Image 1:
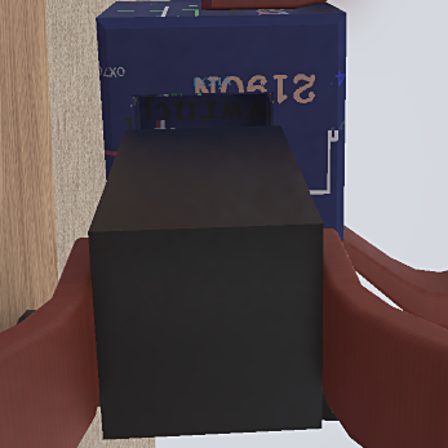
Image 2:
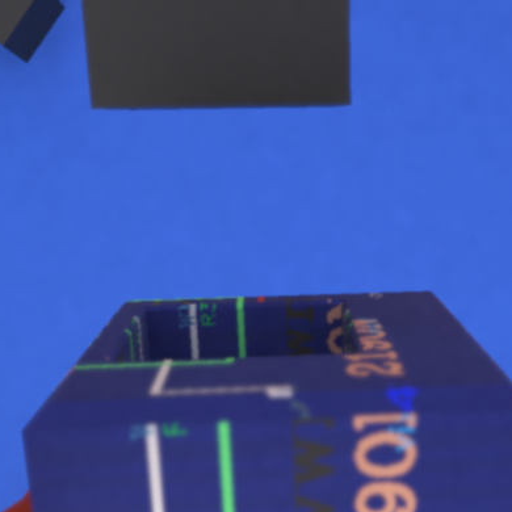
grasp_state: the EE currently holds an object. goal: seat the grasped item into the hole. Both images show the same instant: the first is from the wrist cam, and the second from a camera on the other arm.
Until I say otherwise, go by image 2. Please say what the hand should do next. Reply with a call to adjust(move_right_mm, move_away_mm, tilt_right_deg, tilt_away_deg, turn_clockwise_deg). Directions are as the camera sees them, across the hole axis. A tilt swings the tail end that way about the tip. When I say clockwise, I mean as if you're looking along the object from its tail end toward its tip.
adjust(0.0, 0.0, 0, 0, 0)
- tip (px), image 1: [205, 201]
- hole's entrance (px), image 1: [204, 162]
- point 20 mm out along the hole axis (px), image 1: [205, 194]
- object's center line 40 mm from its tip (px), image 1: [209, 311]
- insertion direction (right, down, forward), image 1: [-0.07, -0.27, 0.96]
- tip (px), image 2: [229, 107]
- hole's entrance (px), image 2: [240, 326]
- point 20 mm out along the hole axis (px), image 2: [231, 144]
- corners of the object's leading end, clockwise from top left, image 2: [91, 108], [351, 104], [333, 106], [132, 110]
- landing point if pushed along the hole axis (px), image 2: [240, 326]
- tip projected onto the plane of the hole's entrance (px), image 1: [204, 162]
